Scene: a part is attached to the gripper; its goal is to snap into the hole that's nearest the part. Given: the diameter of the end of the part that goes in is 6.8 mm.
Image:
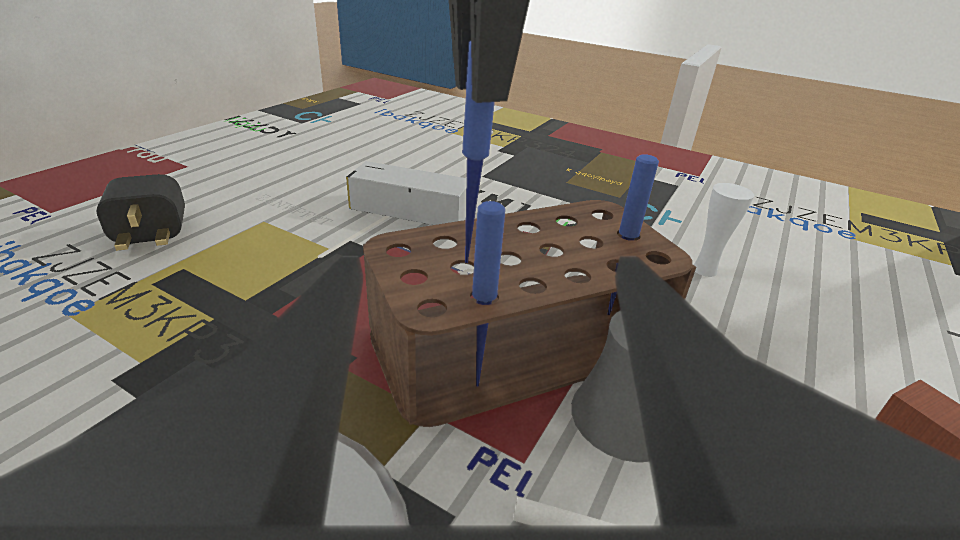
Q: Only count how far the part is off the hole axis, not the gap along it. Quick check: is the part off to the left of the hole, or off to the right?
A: It's off to the right.
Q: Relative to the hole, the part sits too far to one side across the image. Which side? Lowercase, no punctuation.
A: right
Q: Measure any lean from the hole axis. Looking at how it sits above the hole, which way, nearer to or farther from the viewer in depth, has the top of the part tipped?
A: Toward the viewer
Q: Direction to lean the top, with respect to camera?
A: Away from the camera.
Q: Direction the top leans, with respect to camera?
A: Toward the camera.
